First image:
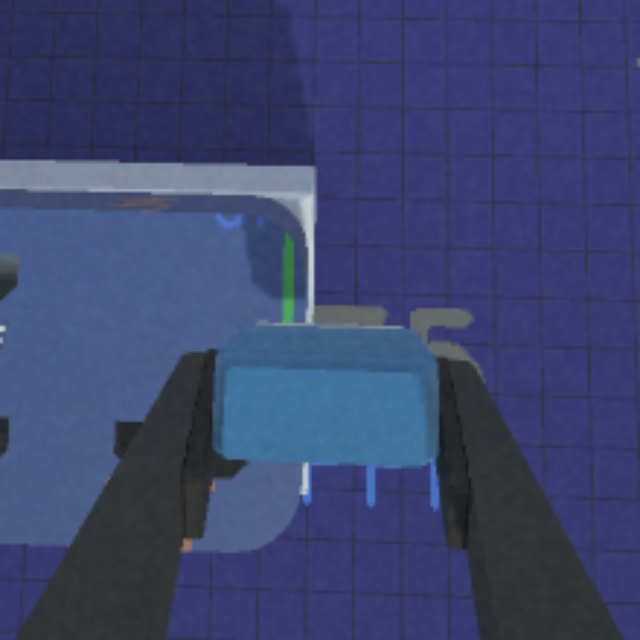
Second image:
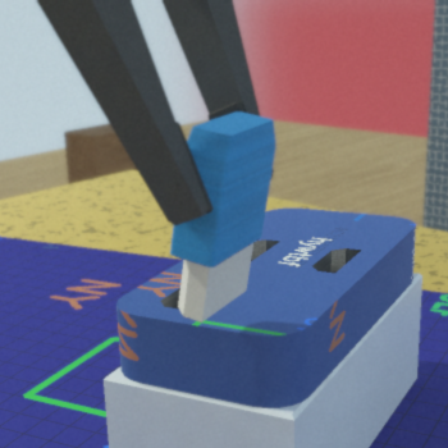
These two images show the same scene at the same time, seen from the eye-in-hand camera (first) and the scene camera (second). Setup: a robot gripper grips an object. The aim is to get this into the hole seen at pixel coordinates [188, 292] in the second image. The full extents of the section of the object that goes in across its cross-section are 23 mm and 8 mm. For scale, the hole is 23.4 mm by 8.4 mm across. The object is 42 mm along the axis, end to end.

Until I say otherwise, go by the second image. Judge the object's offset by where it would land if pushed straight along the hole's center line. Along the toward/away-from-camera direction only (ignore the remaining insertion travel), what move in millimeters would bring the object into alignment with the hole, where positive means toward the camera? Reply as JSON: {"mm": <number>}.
{"mm": -30.2}
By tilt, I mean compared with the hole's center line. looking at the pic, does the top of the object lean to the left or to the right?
right
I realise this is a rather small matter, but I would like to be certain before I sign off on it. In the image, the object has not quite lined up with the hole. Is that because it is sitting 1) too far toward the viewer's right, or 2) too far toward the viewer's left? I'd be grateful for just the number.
1
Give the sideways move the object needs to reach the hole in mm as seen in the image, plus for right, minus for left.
-5.2 mm
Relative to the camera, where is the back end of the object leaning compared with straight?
Toward the camera
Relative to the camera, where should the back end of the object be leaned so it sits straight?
Away from the camera
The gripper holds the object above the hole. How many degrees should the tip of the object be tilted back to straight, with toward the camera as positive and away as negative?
+4°
